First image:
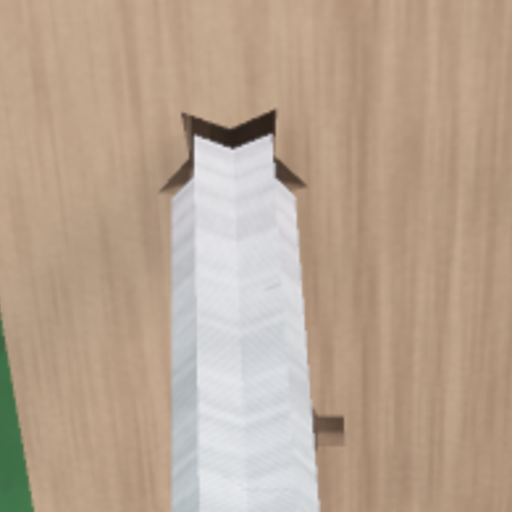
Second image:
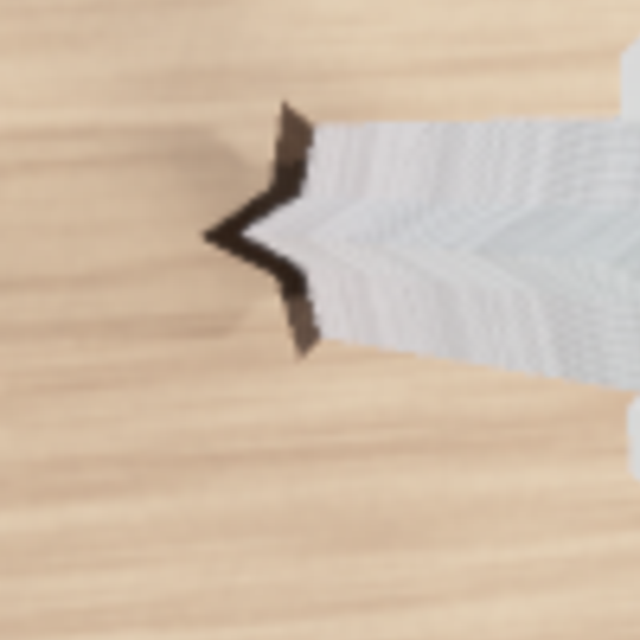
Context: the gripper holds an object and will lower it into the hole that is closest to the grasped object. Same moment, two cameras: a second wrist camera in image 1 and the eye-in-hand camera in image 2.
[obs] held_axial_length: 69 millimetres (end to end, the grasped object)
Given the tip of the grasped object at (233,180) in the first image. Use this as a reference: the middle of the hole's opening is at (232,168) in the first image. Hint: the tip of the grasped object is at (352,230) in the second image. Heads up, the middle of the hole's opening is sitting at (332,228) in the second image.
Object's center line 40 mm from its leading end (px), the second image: (603,248)

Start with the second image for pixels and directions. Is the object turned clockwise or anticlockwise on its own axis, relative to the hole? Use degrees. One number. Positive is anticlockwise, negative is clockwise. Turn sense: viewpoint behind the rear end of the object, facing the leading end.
-2.3

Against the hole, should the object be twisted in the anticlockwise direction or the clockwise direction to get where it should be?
anticlockwise
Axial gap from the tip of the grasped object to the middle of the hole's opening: 2.3 mm

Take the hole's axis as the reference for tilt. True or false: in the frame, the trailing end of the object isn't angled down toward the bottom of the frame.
False
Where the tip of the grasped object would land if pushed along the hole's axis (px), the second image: (338,230)
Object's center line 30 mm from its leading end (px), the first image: (243,437)
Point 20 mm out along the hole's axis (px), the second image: (455,220)
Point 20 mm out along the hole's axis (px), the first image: (229,320)
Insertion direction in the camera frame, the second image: [-0.32, -0.02, 0.95]
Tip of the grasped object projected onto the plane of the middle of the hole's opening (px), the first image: (233,164)
